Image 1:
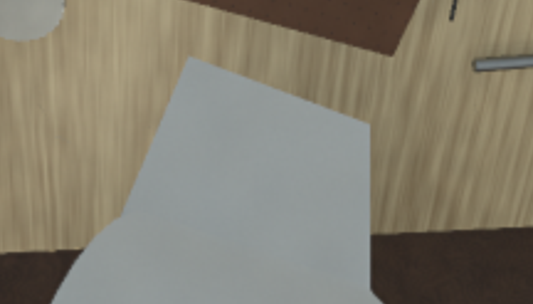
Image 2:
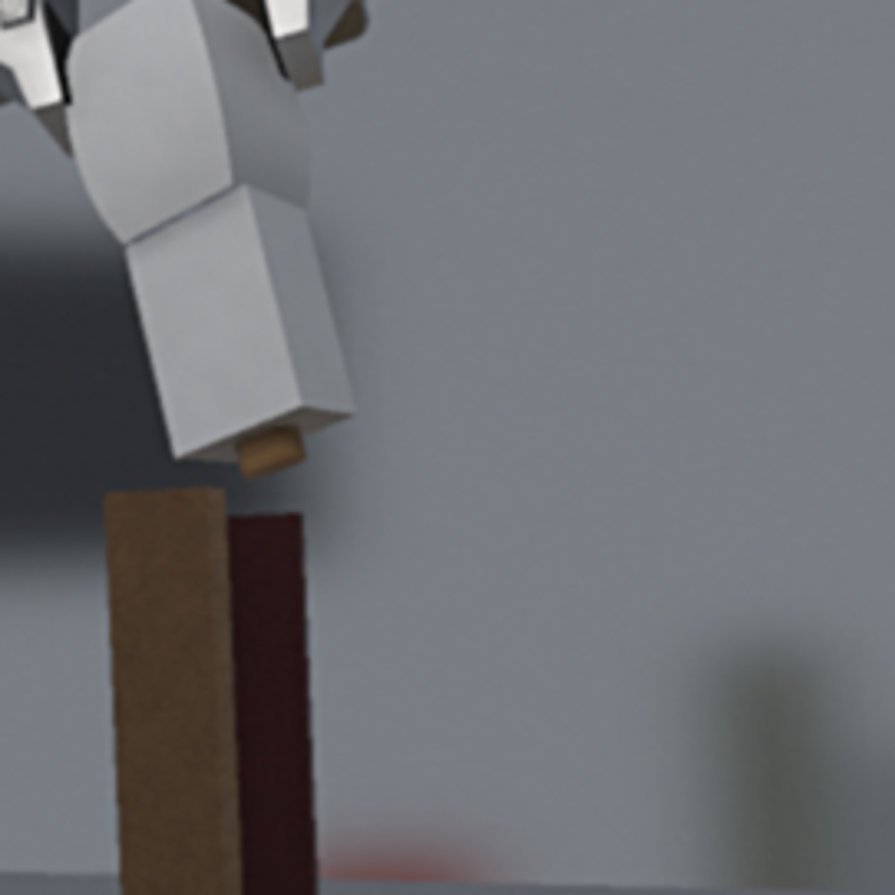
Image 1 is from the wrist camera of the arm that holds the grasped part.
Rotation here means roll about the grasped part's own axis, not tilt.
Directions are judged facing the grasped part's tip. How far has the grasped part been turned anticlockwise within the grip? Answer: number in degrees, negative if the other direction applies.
24
